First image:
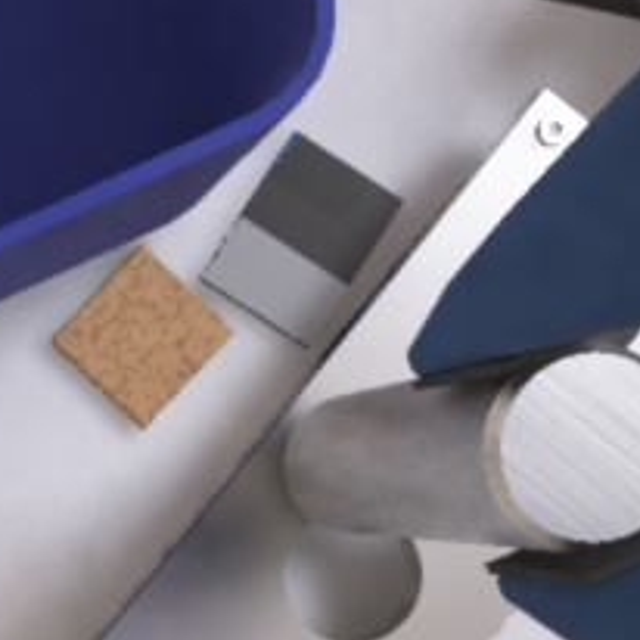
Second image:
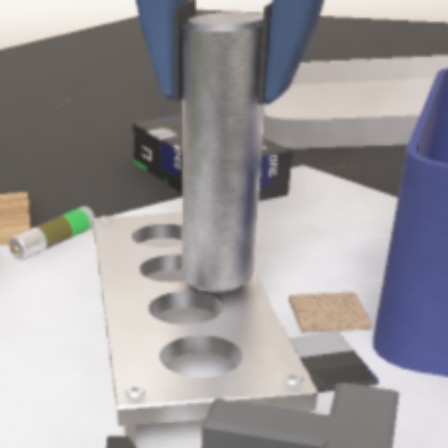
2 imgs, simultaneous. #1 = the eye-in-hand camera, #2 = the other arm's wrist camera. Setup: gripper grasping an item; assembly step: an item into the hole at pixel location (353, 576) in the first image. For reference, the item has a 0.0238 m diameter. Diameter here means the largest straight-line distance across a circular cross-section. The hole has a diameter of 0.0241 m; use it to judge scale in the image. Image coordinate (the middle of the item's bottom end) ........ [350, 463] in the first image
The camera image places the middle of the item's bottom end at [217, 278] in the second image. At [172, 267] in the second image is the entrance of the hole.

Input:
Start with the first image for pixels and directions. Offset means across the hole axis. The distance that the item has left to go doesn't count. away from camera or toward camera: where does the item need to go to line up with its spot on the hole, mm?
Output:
away from camera, 2.4 mm
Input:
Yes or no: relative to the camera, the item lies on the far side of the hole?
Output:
No
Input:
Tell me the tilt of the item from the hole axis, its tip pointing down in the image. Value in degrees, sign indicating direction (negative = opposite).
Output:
0
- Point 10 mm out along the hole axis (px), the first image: [374, 580]
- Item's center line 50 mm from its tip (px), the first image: [482, 455]
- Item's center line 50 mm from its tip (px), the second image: [223, 122]
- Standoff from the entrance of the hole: 1.5 mm
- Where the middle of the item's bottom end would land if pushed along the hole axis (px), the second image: [216, 282]
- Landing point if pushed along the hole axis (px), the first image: [347, 464]
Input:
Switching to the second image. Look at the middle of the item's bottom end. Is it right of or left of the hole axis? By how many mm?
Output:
Right, 15.3 mm
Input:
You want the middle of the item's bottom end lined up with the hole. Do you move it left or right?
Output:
Left
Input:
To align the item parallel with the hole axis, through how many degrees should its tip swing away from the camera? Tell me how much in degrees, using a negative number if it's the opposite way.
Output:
0
